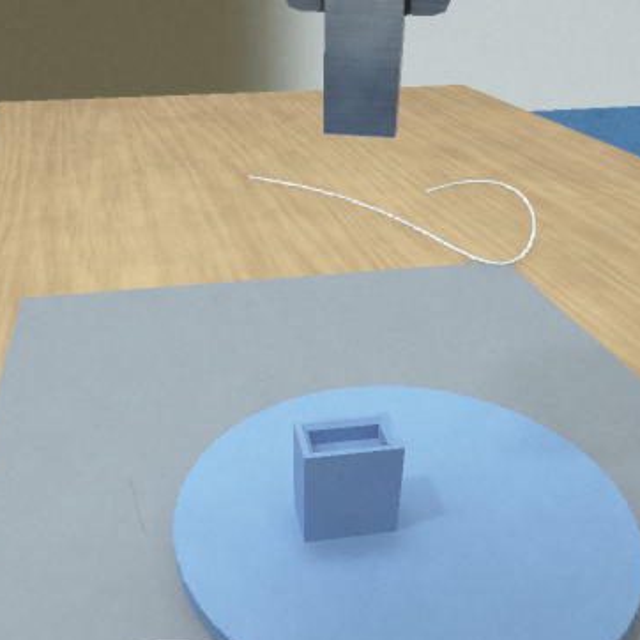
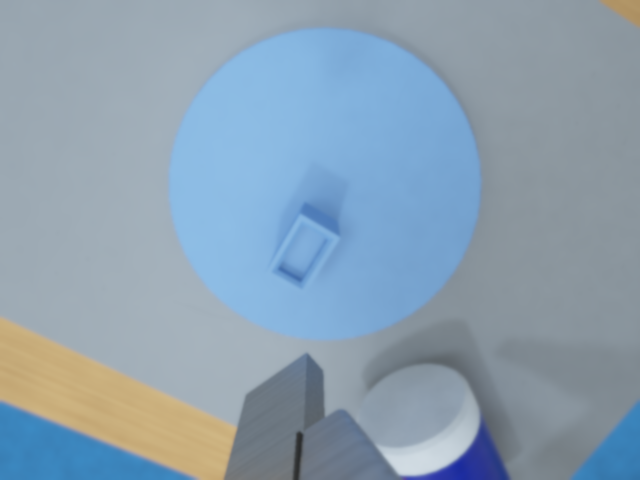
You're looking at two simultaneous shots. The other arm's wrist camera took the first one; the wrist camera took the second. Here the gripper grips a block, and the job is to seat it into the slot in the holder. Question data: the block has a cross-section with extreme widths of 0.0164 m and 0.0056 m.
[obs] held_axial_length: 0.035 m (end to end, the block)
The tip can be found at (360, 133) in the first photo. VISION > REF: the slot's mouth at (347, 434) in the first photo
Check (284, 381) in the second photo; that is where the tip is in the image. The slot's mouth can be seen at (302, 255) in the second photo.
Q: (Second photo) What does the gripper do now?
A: Twist the block 21° anticlockwise, as seen from its rear end. Then guide it straight in.
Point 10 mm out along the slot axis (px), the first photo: (349, 406)
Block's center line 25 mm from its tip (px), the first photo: (365, 7)
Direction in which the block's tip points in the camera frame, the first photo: [0.00, 0.80, 0.60]
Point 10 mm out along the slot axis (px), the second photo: (300, 263)
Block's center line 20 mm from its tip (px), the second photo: (274, 459)
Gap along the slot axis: 86.3 mm
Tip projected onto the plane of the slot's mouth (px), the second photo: (305, 259)
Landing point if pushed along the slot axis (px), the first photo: (346, 438)
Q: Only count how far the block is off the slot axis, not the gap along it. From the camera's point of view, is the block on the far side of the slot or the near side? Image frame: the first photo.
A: The near side
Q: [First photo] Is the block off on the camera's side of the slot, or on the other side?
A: the camera's side
